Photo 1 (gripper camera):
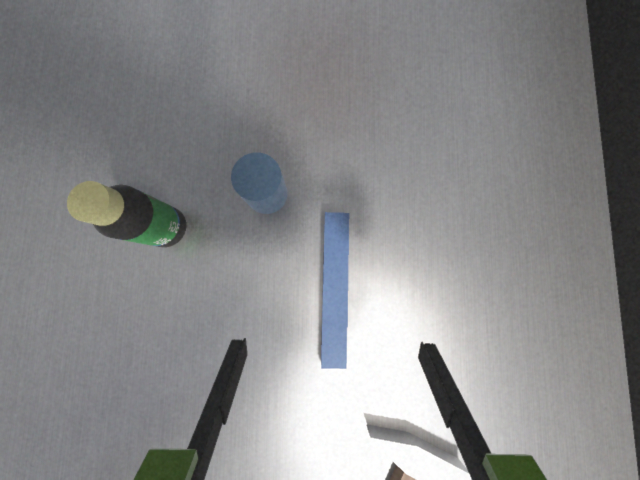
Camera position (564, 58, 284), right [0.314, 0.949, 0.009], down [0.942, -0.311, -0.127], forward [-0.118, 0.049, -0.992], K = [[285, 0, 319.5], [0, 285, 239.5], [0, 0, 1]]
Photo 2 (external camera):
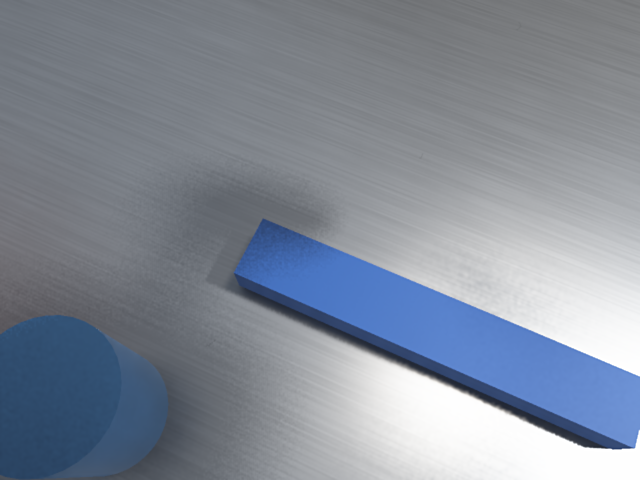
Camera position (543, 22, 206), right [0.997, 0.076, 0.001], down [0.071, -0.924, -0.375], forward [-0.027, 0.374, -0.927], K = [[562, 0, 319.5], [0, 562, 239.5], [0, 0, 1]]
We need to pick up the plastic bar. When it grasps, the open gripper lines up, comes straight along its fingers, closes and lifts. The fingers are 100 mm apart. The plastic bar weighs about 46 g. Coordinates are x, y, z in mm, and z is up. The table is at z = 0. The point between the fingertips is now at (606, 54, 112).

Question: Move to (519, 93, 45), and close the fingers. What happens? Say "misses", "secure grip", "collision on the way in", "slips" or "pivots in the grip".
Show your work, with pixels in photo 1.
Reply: Open fingertips: (281, 213) and (397, 215)
Their height above the table: 45 mm
Way in: clear.
Between the pads: nothing. They close 54 mm to the side of it.
Answer: misses
